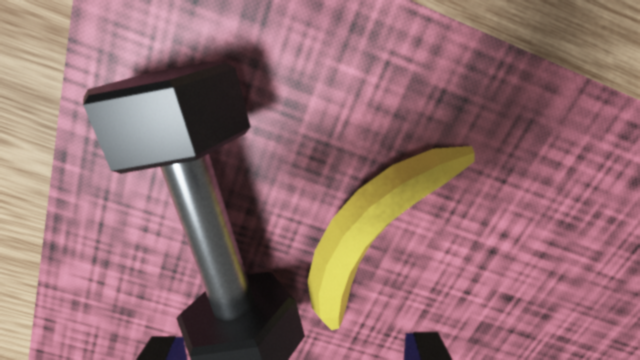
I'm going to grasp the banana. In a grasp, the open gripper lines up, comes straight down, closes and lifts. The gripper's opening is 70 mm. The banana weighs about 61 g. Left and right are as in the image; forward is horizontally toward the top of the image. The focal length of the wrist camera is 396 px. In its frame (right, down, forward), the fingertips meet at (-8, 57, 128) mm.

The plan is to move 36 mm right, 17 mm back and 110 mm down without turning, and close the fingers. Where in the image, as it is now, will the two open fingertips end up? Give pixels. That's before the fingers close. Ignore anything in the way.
(308, 229) and (425, 226)

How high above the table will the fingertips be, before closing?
10 mm

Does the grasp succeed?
Yes
